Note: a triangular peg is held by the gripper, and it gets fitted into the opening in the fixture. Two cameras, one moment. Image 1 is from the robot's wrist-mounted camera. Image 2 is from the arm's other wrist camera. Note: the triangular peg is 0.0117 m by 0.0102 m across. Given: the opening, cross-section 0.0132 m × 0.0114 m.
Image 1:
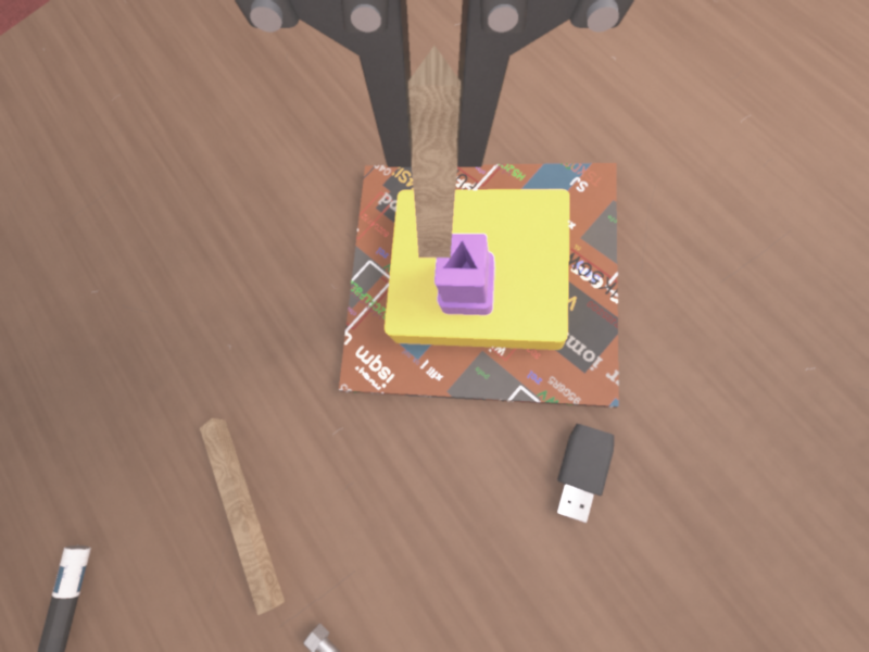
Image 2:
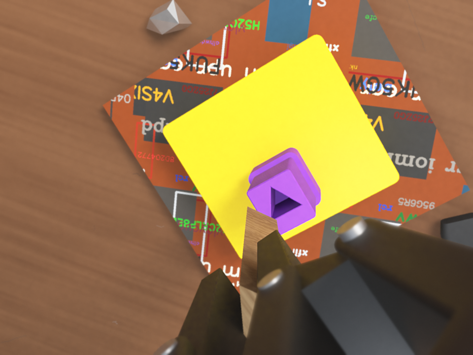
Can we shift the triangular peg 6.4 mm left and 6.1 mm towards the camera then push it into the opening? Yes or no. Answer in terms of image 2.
No. That move goes the wrong way. Swing the triangular peg's tail end 4.2° left and 7.2° away from the camera, pivoting on its tip. Twist it 4.4° clockwise, as seen from its tail end. Shift the triangular peg 6.4 mm right and 6.1 mm towards the camera. Then guide it straight in.
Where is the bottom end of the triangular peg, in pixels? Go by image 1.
[434, 249]
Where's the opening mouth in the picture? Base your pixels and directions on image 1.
[460, 258]
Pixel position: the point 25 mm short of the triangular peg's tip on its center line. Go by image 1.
[434, 216]
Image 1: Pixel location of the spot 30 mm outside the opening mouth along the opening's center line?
[451, 224]
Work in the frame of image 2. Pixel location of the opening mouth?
[281, 204]
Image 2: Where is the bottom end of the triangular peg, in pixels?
[258, 221]
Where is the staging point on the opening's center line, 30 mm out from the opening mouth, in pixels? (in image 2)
[275, 230]
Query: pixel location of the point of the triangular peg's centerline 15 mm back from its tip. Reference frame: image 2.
[258, 231]
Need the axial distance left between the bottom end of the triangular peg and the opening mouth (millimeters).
8.2
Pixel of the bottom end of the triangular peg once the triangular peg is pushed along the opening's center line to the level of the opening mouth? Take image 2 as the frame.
[260, 214]
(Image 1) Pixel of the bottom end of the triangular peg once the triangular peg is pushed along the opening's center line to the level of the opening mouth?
[437, 257]
